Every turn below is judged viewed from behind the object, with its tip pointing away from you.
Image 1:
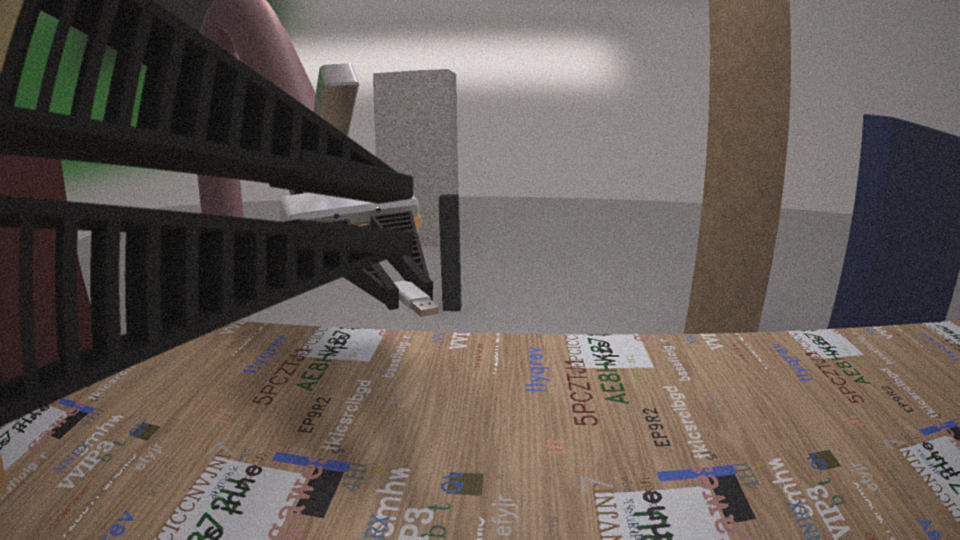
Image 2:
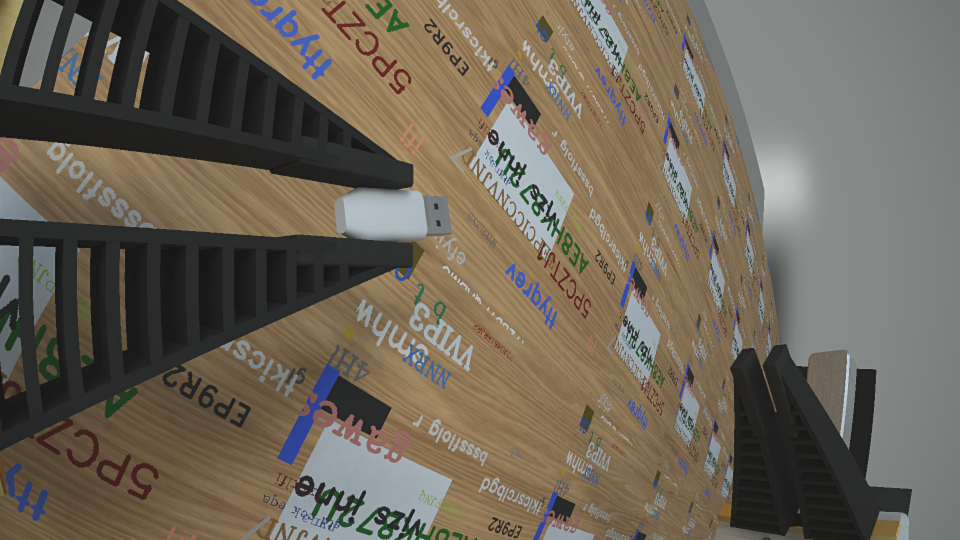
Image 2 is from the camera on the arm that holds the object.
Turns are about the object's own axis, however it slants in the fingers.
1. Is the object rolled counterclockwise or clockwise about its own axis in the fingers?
Counterclockwise
